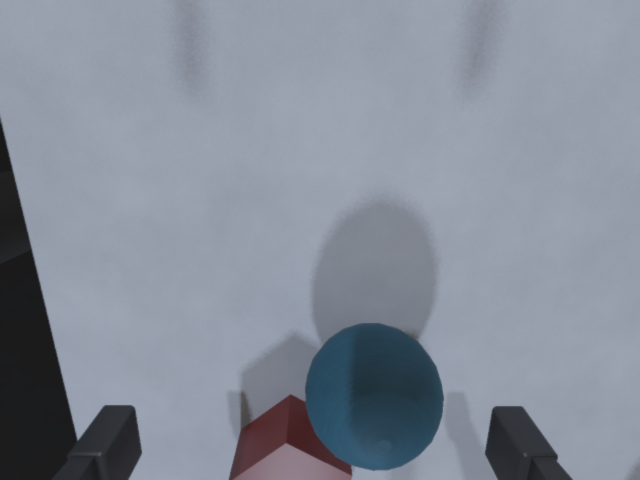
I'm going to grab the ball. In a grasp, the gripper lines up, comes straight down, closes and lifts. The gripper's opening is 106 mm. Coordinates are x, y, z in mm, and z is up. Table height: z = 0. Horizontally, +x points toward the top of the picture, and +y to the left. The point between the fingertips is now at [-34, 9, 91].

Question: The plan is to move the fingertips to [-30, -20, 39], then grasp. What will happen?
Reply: A finger catches its edge, and pushes it aside.

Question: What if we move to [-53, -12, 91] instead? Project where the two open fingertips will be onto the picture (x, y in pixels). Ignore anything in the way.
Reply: [214, 477] and [545, 477]

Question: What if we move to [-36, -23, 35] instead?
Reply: [268, 338] and [507, 339]

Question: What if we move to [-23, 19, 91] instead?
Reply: [102, 401] and [460, 402]
